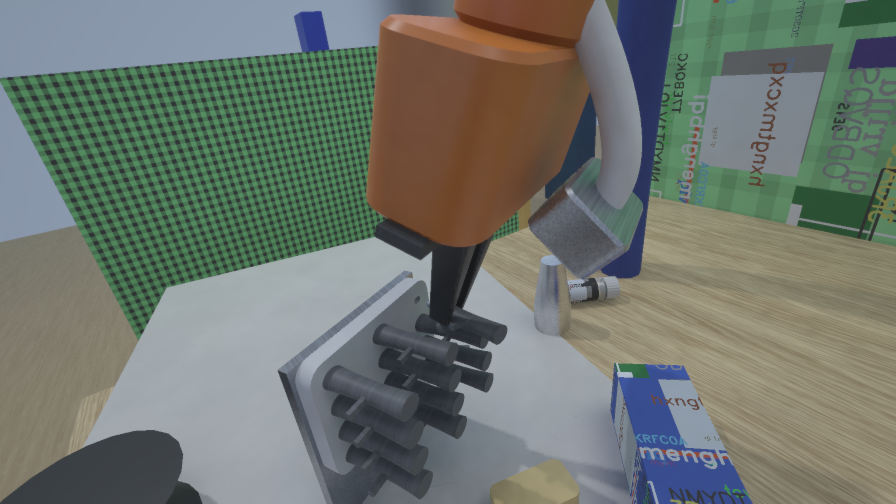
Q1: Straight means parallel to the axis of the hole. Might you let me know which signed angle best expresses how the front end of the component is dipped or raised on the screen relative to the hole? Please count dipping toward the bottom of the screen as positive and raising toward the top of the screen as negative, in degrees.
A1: -8.8°
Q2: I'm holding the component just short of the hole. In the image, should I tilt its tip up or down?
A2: Down
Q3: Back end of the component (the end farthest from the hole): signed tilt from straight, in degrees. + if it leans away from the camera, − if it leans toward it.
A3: -7.3°
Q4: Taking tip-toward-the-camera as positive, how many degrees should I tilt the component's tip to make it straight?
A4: 7.3 degrees
